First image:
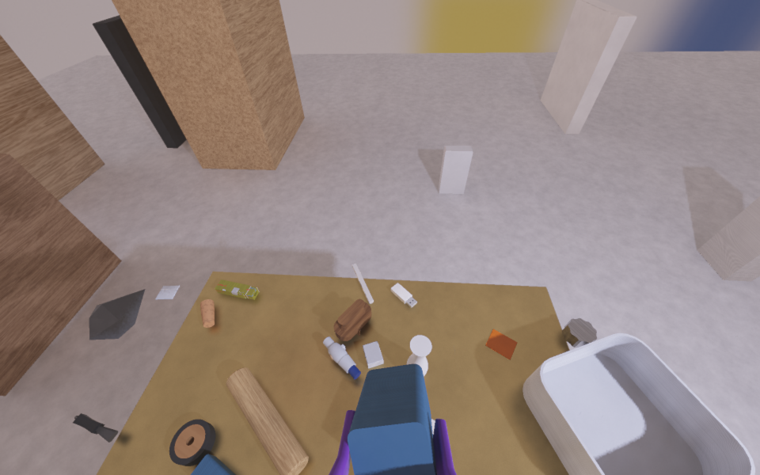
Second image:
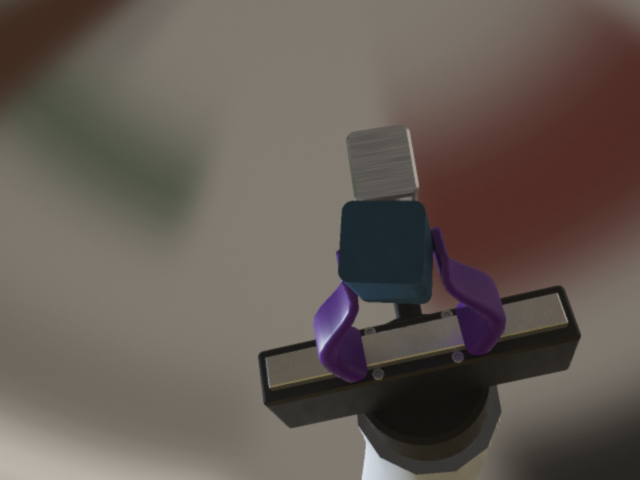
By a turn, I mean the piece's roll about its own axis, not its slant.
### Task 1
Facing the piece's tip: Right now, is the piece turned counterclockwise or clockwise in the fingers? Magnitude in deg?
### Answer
Clockwise, 15.3°

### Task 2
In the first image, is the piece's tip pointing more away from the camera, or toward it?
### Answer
Away

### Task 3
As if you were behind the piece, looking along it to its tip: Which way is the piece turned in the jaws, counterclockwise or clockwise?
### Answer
Counterclockwise
